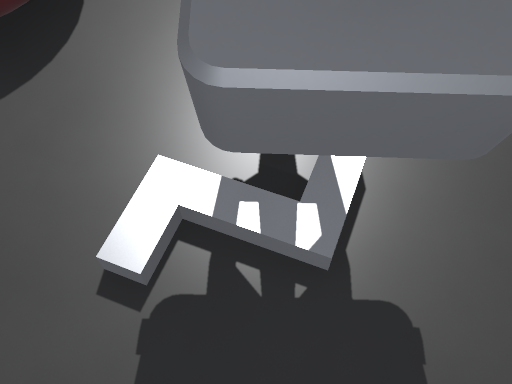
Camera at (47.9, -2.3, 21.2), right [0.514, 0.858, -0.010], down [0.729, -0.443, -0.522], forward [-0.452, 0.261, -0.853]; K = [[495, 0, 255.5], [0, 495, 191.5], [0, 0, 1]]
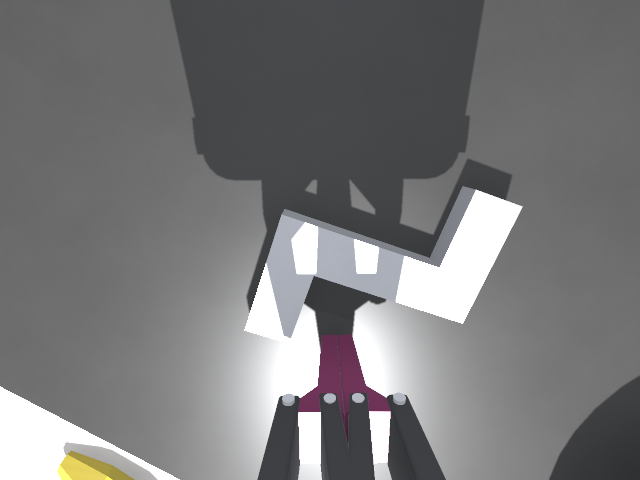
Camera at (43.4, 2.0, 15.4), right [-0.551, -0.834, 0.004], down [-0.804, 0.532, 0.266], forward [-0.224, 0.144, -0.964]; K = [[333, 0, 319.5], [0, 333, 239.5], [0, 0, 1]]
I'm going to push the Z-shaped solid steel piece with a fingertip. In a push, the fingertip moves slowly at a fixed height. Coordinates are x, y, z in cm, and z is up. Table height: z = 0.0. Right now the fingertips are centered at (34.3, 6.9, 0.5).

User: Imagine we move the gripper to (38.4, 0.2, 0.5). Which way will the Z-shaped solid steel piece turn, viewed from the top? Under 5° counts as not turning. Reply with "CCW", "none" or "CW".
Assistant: CCW

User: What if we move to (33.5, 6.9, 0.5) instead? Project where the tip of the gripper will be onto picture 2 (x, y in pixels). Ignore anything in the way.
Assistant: (344, 365)
